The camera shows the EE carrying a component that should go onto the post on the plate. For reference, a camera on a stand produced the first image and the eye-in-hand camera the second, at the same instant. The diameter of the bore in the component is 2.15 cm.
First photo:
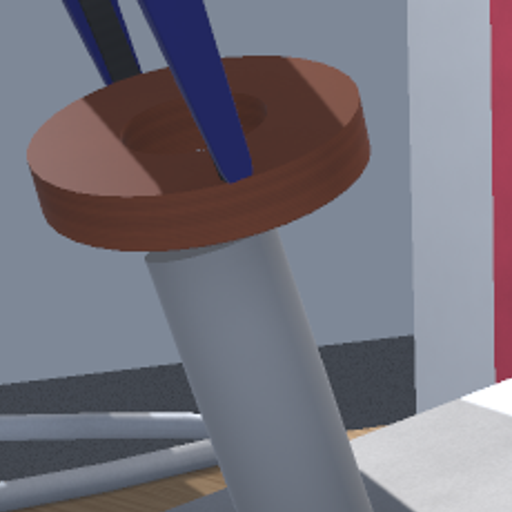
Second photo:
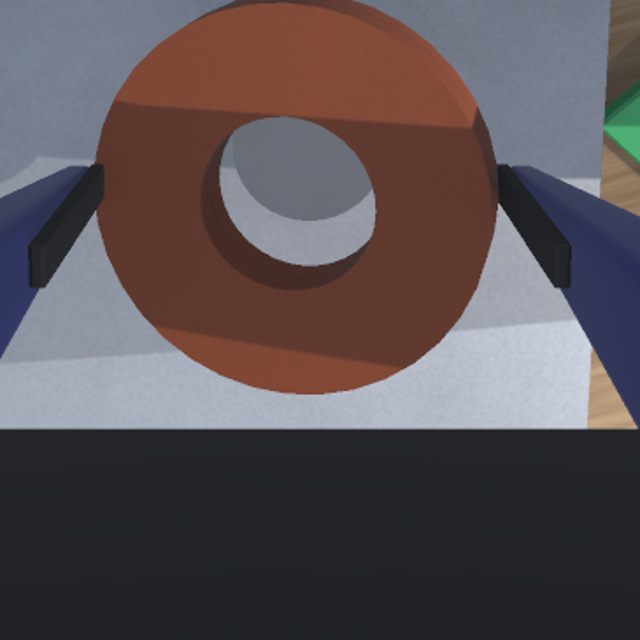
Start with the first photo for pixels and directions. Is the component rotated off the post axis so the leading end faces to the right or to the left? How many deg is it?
left, 4.9°

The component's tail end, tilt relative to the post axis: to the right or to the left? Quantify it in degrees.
right, 4.9°

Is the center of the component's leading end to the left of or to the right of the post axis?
right

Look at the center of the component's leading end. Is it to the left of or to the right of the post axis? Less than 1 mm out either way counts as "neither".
right

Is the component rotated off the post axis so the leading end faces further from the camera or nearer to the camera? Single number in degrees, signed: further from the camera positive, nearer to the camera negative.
12.7
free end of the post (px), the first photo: (209, 238)
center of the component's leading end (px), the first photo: (207, 177)
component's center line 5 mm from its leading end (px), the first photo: (199, 145)
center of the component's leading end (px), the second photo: (302, 183)
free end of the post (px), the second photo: (309, 147)
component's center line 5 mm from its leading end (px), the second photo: (293, 195)
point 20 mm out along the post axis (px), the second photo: (310, 188)
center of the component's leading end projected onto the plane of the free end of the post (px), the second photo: (302, 166)
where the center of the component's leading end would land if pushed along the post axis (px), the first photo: (226, 233)

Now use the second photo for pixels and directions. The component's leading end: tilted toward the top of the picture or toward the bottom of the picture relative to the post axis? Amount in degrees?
up, 2.4°

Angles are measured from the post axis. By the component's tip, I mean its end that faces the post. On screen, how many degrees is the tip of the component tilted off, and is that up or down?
2.4°, up
